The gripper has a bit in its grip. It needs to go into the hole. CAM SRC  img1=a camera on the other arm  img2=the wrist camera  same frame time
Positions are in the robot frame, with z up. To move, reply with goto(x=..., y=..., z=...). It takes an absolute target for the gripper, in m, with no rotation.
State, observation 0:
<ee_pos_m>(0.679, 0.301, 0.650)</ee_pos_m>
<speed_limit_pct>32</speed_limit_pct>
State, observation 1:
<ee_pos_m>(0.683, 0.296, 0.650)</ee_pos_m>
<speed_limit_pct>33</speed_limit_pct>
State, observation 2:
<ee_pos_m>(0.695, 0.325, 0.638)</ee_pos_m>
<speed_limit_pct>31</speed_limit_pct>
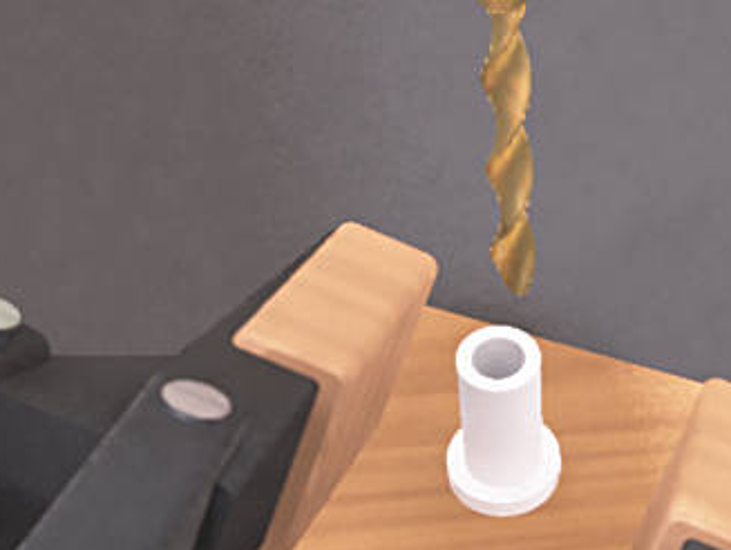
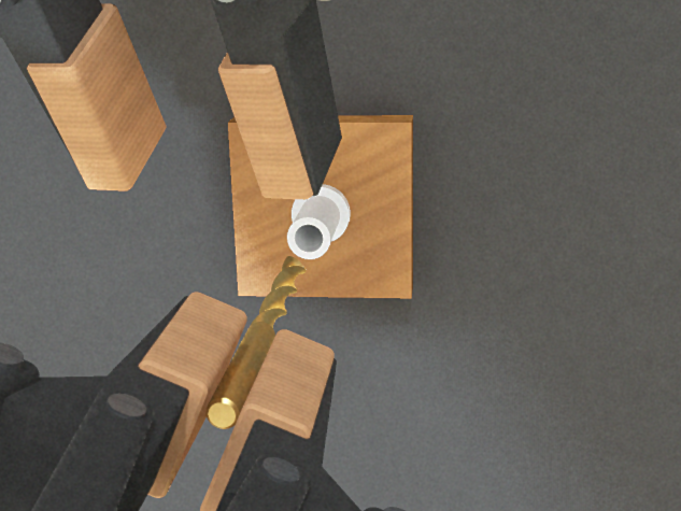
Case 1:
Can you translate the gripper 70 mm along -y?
goto(x=0.695, y=0.255, z=0.638)

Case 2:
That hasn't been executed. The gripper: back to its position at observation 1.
goto(x=0.683, y=0.296, z=0.650)

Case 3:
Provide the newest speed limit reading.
31%
